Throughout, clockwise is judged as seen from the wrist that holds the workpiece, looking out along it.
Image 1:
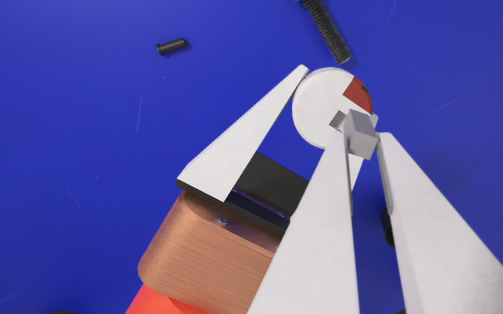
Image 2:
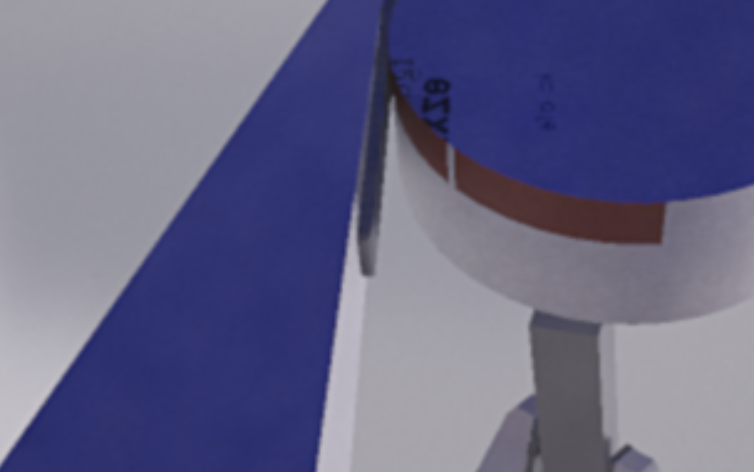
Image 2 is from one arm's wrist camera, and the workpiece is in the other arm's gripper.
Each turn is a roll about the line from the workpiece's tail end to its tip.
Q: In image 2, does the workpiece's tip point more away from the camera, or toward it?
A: Toward
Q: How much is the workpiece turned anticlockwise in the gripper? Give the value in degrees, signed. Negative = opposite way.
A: -21
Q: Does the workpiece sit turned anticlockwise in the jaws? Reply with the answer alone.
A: No
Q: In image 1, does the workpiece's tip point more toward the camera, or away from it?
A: Away
